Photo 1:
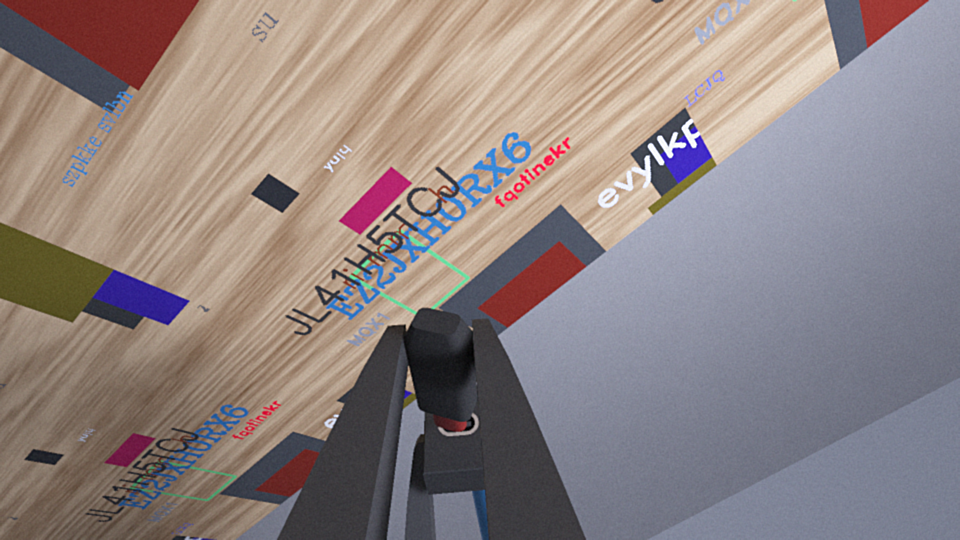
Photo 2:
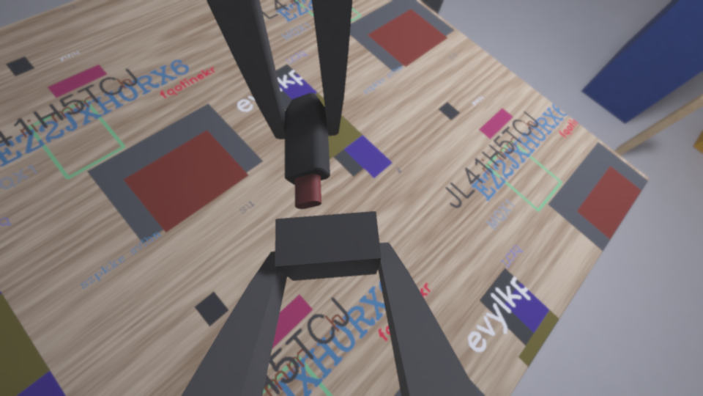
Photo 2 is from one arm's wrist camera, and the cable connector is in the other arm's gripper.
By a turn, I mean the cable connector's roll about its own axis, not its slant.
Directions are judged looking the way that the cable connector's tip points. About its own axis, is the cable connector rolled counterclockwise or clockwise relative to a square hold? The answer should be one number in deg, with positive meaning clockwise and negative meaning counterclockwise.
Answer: 22
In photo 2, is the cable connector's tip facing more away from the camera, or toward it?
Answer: Toward
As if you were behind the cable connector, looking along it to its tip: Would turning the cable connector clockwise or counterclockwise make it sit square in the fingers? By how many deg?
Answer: 22° counterclockwise
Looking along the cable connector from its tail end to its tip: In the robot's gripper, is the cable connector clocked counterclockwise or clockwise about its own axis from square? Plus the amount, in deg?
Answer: 22° clockwise
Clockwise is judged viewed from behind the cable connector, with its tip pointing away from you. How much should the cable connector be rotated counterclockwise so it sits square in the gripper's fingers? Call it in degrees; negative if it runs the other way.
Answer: 22
